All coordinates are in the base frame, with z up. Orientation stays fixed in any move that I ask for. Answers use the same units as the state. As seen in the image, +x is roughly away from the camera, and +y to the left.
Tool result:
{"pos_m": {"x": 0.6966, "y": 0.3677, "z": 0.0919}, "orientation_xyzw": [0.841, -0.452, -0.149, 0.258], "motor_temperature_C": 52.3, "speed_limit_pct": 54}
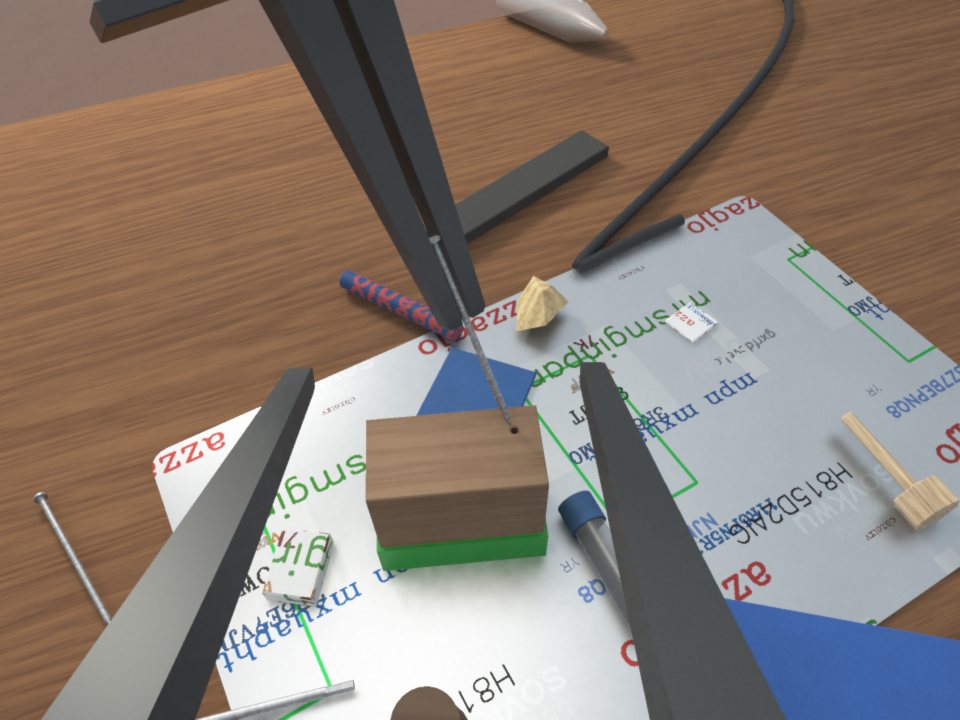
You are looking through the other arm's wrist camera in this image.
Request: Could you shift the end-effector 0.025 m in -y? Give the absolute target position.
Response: {"x": 0.6966, "y": 0.3427, "z": 0.0919}
